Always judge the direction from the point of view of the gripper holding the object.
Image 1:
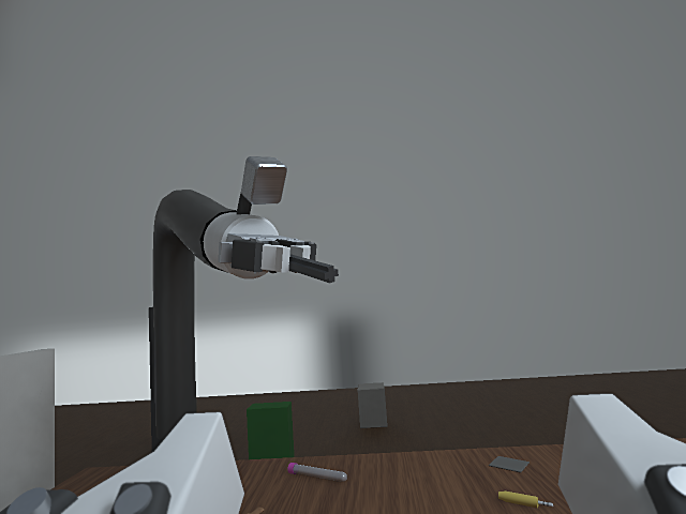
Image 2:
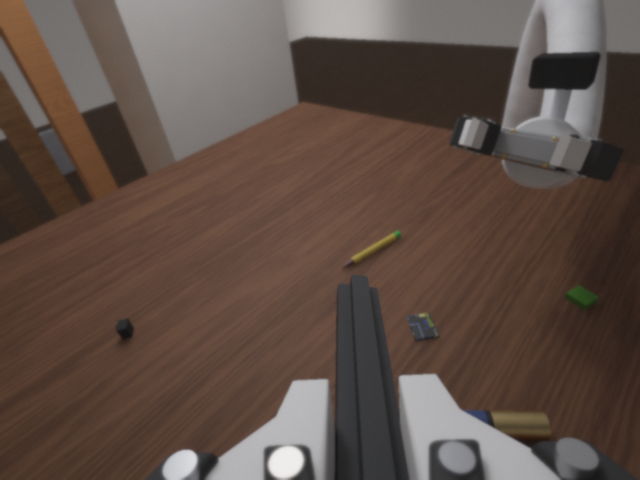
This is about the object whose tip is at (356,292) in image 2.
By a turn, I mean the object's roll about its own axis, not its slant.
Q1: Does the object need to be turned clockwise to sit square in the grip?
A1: no
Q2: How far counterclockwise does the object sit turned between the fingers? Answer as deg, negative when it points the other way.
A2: -12
